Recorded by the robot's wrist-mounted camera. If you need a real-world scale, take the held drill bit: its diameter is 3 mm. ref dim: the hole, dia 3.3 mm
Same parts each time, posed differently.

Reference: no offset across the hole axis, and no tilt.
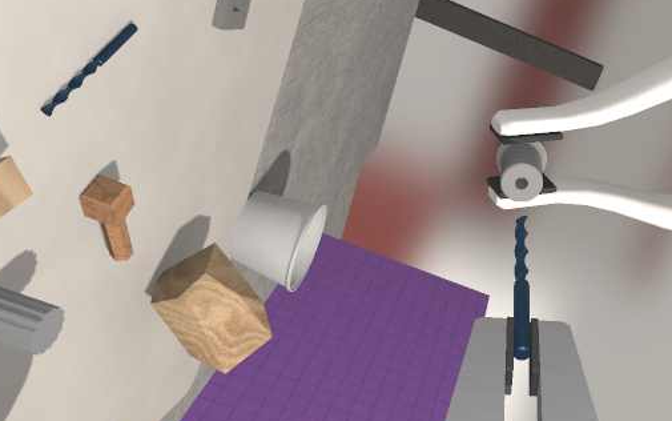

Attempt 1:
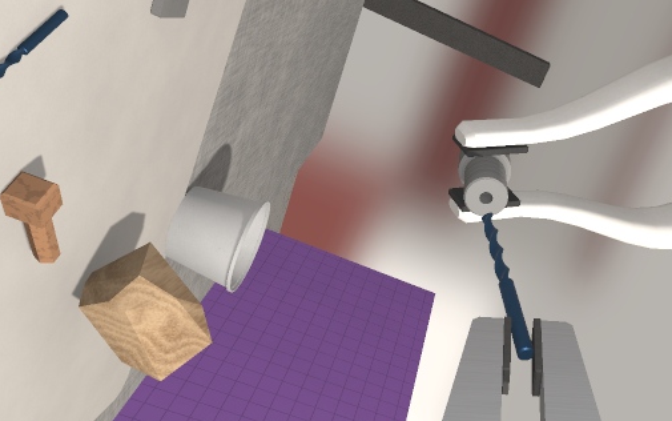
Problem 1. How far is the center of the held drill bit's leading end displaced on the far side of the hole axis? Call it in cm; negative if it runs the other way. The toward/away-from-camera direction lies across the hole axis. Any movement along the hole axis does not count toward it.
-0.16
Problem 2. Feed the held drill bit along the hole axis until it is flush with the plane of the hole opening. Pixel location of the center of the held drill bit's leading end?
(486, 192)
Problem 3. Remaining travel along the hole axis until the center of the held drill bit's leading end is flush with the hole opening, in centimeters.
1.19 cm

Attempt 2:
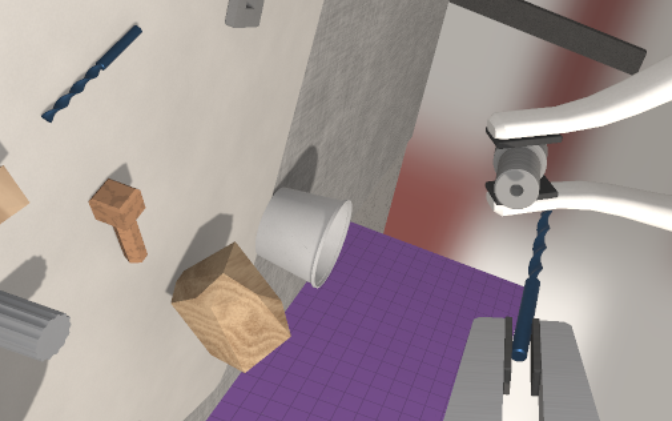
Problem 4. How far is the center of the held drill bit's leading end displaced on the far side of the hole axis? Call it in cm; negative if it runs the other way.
0.03
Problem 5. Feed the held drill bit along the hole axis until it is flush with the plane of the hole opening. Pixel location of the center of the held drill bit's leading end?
(547, 194)
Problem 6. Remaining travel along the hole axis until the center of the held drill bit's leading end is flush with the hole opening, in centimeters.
0.91 cm

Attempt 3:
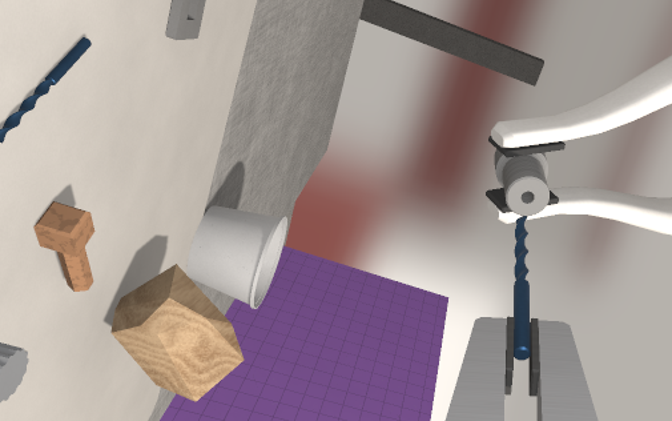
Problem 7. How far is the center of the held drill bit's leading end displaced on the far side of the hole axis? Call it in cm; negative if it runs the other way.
-0.05
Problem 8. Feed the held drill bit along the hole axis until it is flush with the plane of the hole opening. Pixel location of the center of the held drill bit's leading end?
(517, 197)
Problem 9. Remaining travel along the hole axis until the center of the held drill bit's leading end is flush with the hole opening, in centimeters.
1.08 cm

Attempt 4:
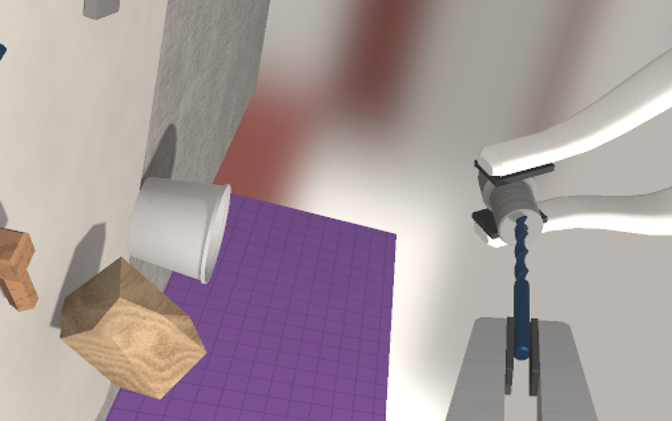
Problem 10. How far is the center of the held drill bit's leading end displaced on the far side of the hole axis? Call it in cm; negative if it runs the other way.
-0.30
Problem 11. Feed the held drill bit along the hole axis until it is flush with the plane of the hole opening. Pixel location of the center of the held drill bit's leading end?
(521, 218)
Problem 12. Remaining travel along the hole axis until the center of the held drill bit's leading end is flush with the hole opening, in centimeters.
0.04 cm
